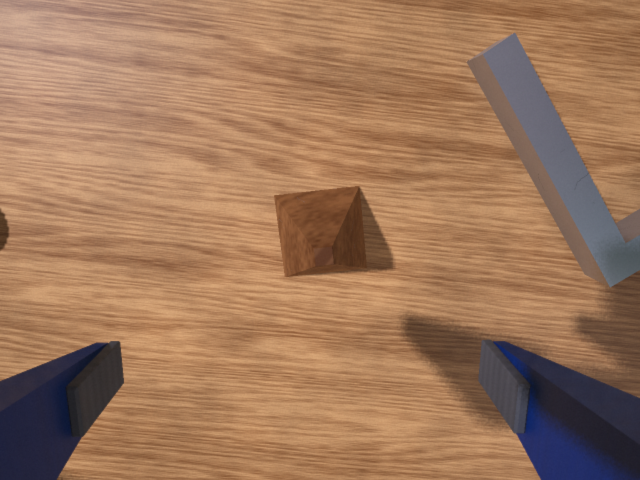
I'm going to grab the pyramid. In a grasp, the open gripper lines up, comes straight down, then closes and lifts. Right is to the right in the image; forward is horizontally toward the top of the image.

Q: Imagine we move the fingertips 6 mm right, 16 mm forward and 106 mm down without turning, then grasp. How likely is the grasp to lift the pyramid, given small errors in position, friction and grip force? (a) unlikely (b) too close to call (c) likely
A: b

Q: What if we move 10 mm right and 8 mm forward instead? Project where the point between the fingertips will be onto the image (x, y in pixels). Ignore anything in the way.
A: (345, 329)

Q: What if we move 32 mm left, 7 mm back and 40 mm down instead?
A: (203, 320)

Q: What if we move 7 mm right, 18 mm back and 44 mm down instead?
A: (327, 346)
